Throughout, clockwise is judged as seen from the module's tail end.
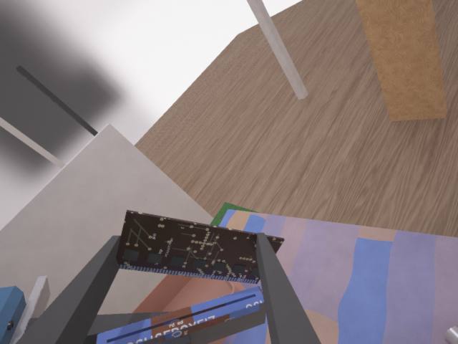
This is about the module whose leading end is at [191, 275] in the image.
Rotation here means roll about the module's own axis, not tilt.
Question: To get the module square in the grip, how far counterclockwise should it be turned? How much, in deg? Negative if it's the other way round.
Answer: -8.0
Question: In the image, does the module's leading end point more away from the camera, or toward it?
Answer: away
